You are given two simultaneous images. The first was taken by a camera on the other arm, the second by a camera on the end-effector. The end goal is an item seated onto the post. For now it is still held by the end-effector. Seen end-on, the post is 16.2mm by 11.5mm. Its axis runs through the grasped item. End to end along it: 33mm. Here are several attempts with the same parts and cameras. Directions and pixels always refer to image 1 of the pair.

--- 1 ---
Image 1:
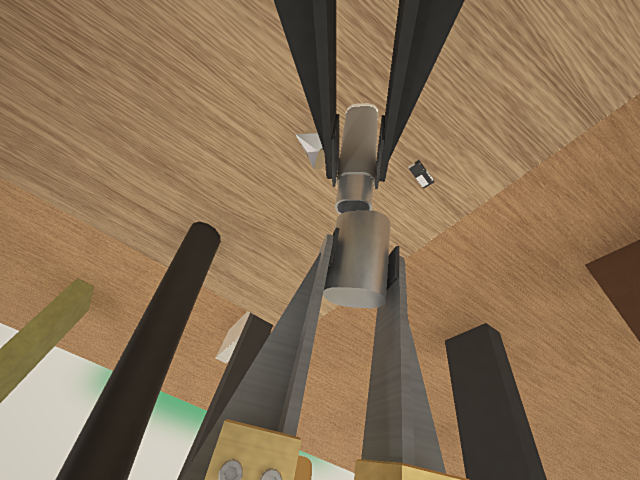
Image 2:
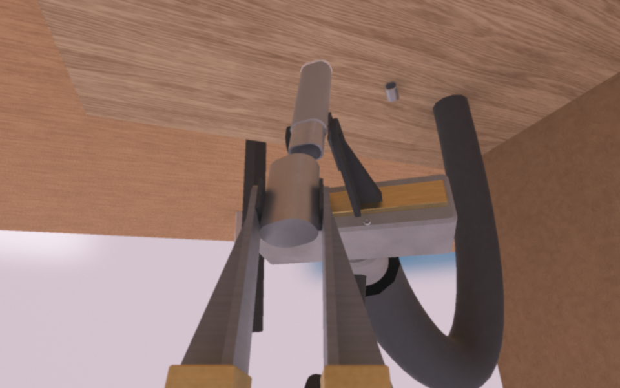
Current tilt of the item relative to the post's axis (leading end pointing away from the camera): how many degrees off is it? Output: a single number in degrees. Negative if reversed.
0

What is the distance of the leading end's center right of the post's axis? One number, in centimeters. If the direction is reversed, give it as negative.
+0.5

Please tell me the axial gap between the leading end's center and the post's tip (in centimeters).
0.9 cm

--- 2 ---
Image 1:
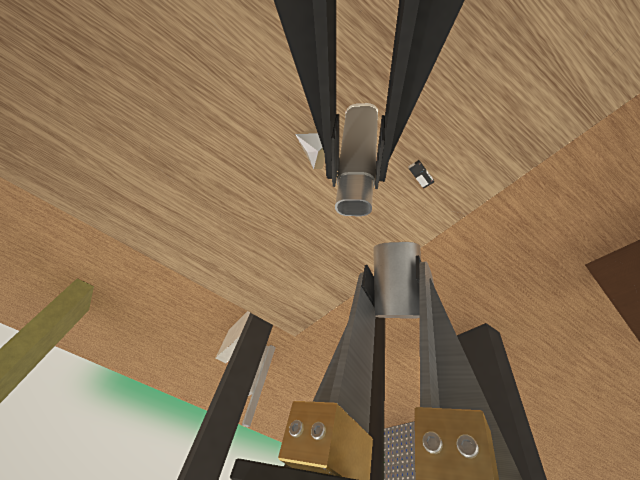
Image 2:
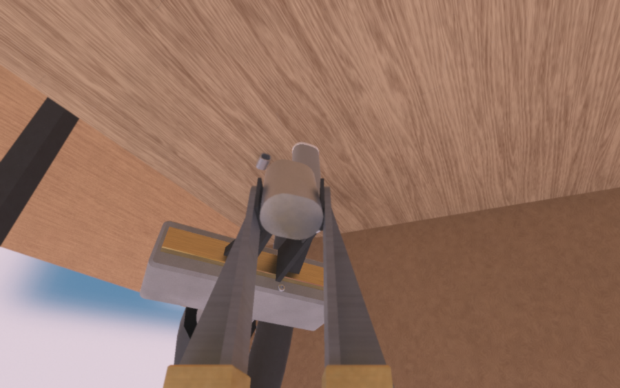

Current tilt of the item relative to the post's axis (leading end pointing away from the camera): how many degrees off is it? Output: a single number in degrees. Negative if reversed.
-14

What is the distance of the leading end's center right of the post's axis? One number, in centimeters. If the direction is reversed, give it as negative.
+2.0

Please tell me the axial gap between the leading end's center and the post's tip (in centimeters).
0.2 cm
